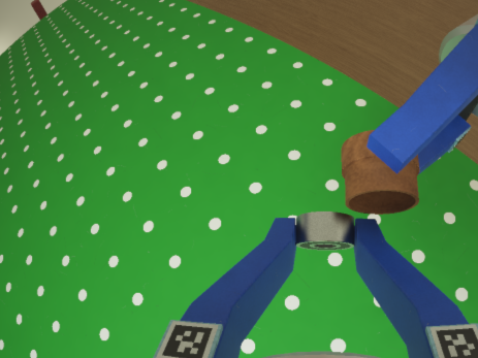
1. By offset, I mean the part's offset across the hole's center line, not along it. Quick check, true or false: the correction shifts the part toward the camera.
True
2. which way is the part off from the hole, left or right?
left
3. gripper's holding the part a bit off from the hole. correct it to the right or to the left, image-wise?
to the right
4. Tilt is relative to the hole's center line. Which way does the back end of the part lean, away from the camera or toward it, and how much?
Away from the camera, 3 degrees.
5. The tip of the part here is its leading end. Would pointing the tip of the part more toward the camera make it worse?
Yes
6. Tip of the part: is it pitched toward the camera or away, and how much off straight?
Toward, 3°
